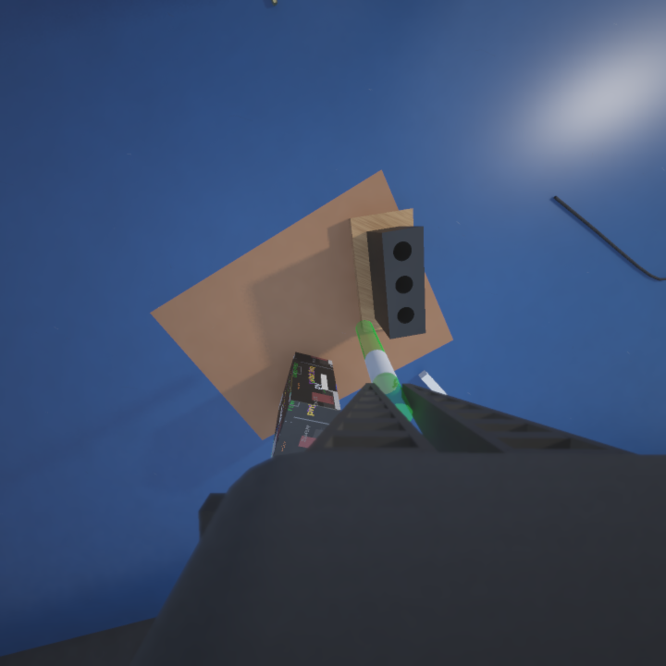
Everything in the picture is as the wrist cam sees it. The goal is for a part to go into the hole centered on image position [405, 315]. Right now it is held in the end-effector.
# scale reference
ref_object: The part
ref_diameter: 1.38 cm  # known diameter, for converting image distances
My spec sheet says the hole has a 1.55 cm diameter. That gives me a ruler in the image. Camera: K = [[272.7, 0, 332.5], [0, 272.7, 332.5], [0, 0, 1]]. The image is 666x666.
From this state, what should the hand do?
Tilt the part's rear end 2° to the right and 3° toward the top of the picture, pivoting on its tip. Move the part 42.4 mm to the right and 1.2 mm toward the top of the picture. Then guide it straight in.
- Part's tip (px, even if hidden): [364, 327]
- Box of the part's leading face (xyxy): [356, 320, 371, 335]
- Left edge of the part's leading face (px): [356, 327]
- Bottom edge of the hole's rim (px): [404, 323]
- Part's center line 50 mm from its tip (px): [375, 358]
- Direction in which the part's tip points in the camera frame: [-0.04, -0.40, 0.91]
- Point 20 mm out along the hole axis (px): [413, 322]
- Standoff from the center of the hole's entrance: 25.5 mm
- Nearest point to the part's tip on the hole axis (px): [416, 324]
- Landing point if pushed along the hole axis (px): [358, 317]
